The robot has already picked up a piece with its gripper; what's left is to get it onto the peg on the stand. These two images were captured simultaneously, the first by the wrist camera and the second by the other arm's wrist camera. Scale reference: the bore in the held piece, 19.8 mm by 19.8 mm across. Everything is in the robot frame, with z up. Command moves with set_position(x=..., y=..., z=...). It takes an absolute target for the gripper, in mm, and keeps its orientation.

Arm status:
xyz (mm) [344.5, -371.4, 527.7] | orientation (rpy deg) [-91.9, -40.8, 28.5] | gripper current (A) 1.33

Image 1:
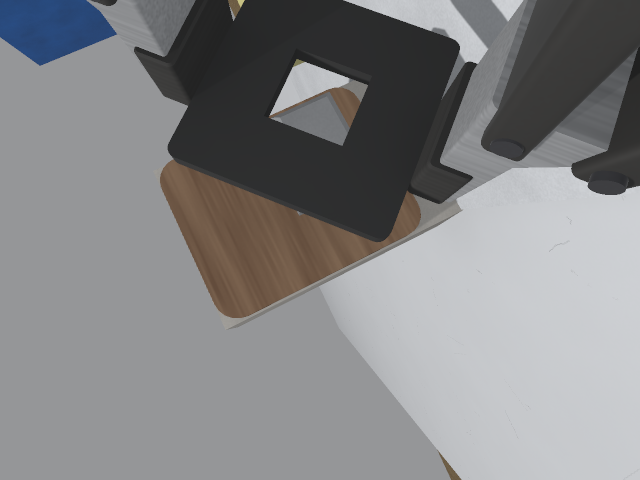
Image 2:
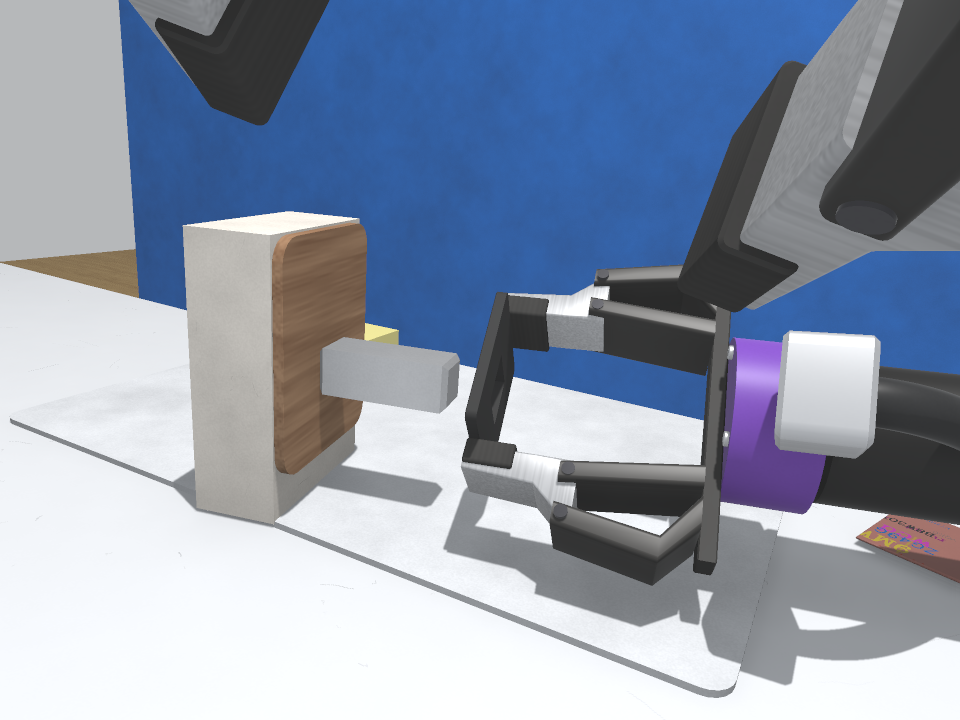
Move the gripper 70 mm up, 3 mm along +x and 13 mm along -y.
set_position(x=347.5, y=-384.4, z=597.7)
